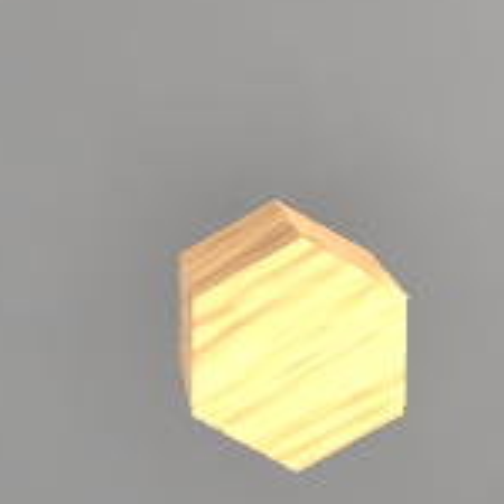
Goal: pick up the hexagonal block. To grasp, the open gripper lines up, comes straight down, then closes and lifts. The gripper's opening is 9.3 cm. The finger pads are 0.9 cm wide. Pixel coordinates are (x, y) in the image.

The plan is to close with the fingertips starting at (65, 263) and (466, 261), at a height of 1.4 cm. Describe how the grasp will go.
It's held firmly, and lifts cleanly.
